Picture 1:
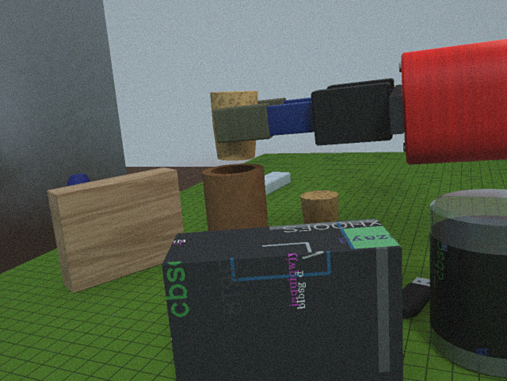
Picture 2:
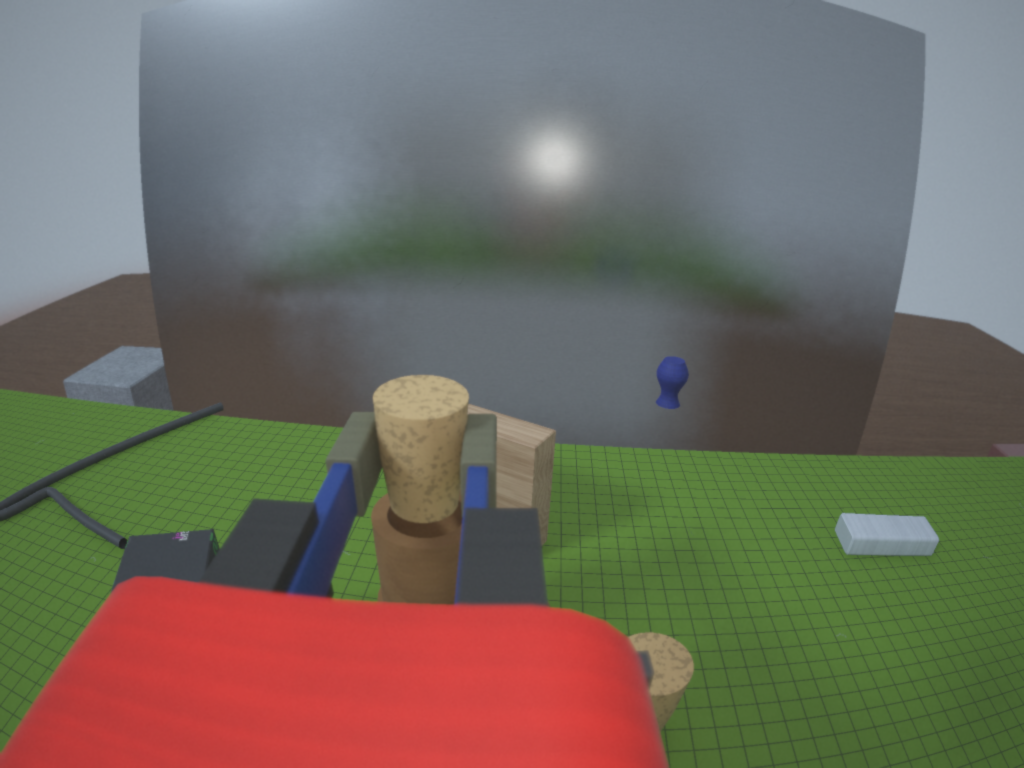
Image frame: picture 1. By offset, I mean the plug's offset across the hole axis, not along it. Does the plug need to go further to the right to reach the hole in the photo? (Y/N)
N
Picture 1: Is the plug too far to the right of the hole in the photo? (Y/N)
Y
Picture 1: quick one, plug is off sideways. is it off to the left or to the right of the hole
to the right
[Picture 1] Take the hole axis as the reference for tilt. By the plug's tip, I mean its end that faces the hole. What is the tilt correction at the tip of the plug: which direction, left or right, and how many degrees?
Right, 3.1°
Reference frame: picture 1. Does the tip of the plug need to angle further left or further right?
Further right
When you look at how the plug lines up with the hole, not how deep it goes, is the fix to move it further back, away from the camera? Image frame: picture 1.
Yes
